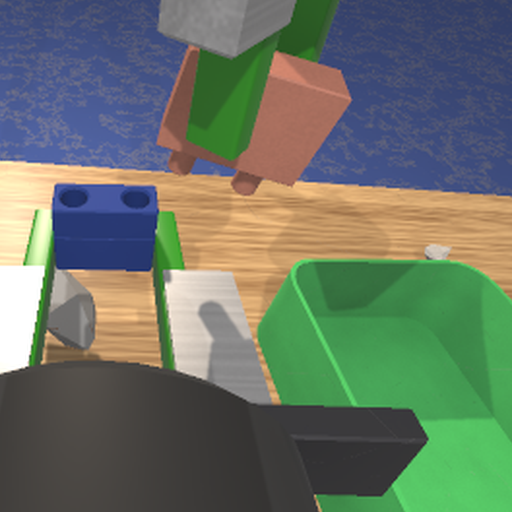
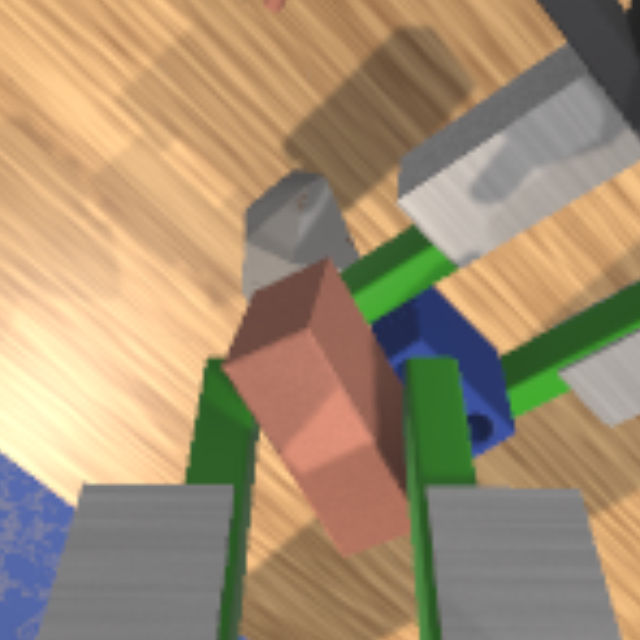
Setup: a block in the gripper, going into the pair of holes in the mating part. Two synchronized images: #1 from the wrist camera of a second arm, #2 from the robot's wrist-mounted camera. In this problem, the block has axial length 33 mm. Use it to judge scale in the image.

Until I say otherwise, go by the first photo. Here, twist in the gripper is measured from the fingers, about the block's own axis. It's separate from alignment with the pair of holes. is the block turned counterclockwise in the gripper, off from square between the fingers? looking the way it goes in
yes
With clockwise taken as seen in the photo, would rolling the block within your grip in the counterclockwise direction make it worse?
Yes
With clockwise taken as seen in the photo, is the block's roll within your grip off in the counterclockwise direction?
Yes
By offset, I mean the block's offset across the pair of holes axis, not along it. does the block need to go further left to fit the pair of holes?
yes
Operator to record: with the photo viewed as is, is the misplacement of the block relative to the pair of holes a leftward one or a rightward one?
Rightward
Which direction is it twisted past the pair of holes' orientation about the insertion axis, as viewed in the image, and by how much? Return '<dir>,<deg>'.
clockwise,12.1
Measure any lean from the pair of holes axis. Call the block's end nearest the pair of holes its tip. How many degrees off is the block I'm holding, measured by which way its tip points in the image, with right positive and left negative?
-11.4°
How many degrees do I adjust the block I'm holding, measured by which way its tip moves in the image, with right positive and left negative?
11.4°
